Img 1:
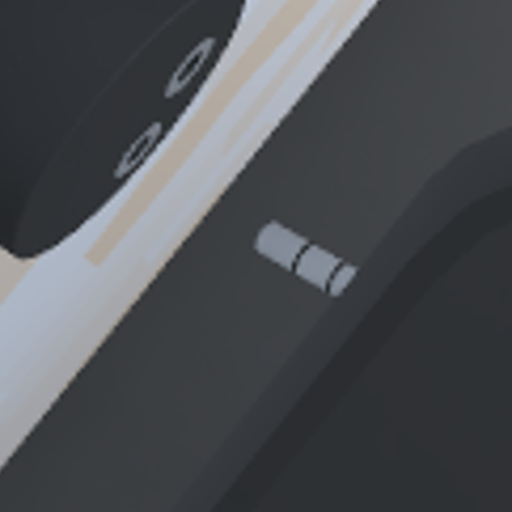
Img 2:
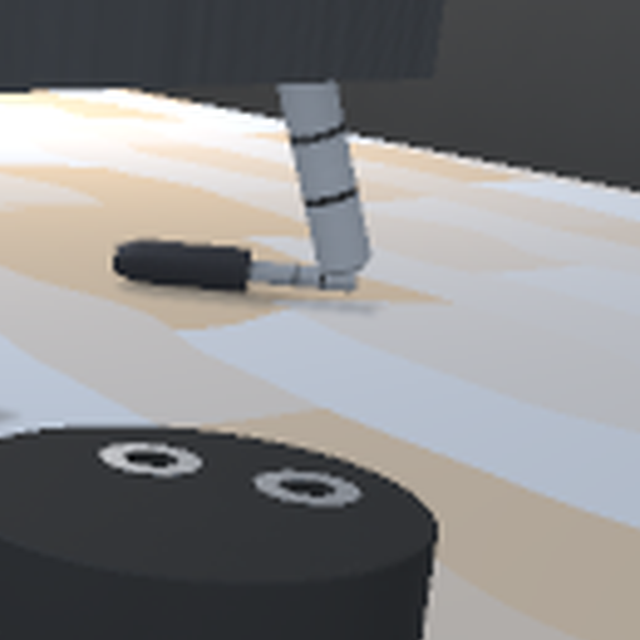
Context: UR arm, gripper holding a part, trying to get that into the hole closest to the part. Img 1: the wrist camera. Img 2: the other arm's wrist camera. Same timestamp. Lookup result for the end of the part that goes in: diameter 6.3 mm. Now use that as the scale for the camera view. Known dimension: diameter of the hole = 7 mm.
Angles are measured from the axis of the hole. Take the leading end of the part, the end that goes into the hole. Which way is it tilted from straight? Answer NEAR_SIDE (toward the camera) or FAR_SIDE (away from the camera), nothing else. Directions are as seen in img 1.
FAR_SIDE

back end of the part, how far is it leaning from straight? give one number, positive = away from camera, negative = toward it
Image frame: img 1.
-20°

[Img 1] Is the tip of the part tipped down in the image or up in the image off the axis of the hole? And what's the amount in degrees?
Down, 6°

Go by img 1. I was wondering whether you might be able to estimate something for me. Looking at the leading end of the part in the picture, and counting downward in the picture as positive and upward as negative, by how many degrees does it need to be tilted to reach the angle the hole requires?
-6°

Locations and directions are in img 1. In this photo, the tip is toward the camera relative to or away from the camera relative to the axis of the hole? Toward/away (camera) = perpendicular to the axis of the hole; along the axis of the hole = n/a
Away

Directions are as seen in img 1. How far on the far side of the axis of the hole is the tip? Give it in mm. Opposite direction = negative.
2.6

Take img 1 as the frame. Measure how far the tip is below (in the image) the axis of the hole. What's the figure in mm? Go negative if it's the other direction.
-0.9
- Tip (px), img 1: [262, 234]
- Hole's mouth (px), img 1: [138, 149]
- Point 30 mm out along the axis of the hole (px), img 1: [273, 248]
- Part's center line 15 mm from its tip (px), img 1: [328, 272]
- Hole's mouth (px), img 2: [307, 487]
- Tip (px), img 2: [346, 268]
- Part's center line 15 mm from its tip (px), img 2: [320, 147]
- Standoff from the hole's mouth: 26.7 mm
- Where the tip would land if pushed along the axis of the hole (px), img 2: [318, 483]
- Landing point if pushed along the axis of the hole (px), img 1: [144, 147]
